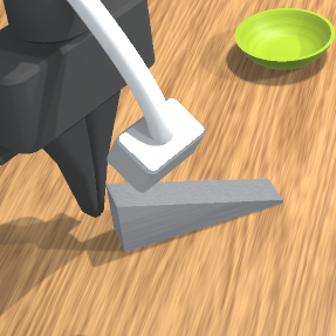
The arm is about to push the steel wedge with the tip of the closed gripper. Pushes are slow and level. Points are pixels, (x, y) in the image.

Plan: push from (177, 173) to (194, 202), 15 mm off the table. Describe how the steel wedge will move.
It slides, and turns clockwise by about 25° (seen from above).
